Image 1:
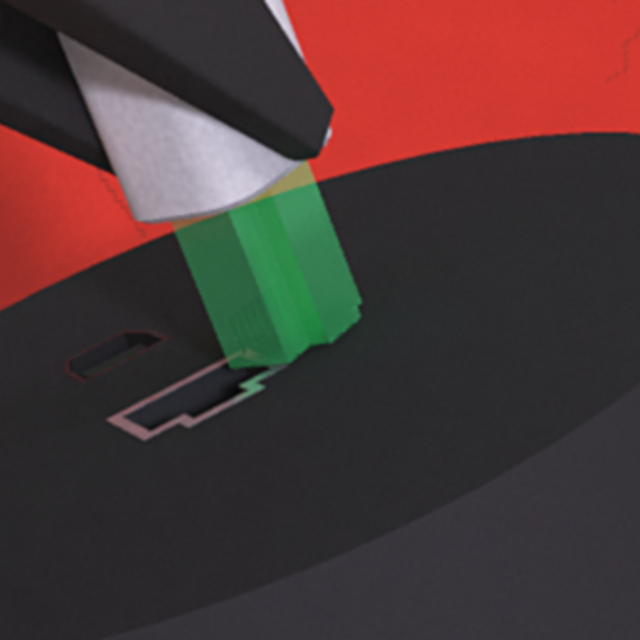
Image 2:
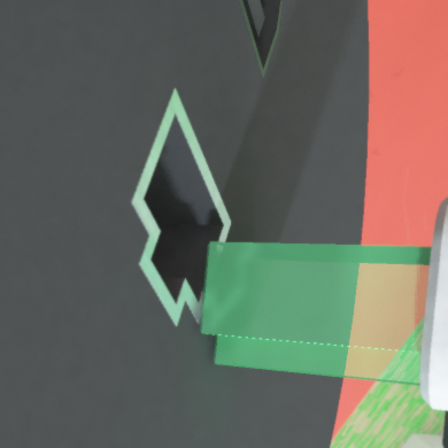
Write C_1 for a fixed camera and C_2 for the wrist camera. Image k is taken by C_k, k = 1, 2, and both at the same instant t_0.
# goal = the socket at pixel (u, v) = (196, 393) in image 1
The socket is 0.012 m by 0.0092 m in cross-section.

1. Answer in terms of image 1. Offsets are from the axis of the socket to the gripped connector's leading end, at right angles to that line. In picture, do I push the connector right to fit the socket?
No
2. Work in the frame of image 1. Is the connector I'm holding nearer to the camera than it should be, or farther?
It's farther than it should be.
